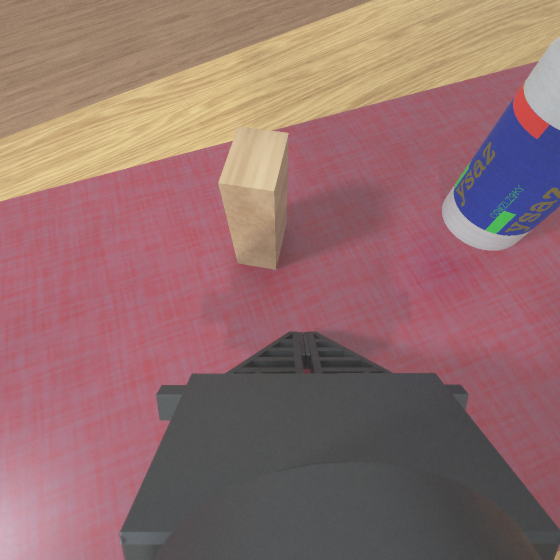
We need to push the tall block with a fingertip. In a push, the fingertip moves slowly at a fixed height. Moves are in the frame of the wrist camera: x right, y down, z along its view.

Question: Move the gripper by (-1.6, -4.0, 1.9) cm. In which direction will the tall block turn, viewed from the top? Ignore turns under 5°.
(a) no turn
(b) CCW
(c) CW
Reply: a
